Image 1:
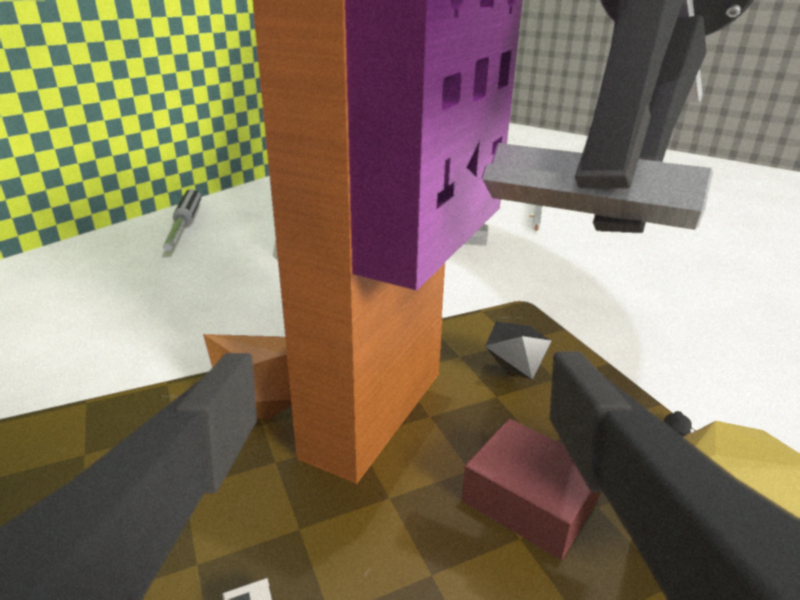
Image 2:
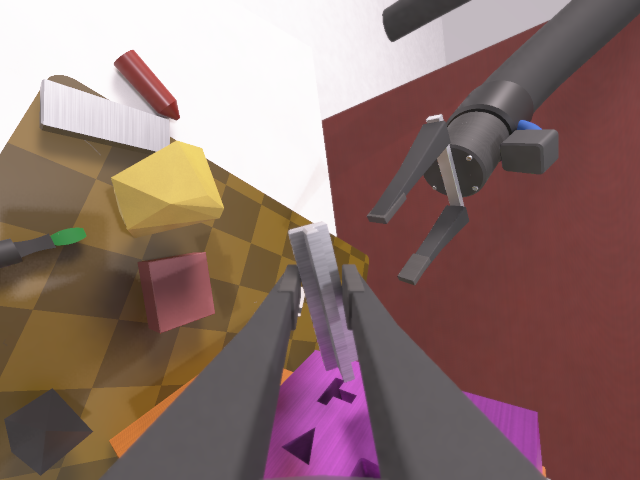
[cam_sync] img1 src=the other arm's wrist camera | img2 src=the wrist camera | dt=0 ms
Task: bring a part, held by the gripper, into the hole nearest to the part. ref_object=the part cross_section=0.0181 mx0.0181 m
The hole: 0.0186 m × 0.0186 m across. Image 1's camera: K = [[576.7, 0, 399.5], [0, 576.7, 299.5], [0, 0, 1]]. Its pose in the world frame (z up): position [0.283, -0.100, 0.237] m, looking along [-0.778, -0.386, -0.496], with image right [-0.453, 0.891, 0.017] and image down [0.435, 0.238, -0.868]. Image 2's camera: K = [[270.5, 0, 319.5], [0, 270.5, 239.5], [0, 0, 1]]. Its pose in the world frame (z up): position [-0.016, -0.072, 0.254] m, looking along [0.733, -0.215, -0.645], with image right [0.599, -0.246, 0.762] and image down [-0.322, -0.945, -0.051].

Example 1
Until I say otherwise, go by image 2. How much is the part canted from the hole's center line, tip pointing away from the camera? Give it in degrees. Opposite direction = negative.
1

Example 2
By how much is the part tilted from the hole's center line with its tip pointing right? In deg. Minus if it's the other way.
-1

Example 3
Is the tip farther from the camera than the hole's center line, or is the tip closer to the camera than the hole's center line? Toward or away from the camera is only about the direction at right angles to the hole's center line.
Closer

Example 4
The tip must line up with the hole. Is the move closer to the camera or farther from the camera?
Farther

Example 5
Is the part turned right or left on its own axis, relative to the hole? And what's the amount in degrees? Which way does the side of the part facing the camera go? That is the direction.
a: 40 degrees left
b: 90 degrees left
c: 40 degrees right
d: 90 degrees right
a

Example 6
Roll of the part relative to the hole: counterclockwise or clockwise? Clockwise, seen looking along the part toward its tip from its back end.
Clockwise
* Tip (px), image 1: (491, 167)
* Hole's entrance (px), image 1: (446, 181)
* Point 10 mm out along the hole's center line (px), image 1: (469, 185)
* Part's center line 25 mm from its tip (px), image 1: (556, 175)
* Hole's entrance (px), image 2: (339, 393)
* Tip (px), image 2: (344, 370)
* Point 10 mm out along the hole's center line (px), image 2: (335, 378)
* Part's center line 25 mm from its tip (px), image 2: (333, 327)
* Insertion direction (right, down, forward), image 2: [0.25, 0.95, 0.21]
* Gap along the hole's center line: 18.2 mm
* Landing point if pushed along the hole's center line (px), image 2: (352, 399)
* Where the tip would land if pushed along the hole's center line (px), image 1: (448, 160)

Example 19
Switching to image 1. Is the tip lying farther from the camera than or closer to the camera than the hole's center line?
Closer
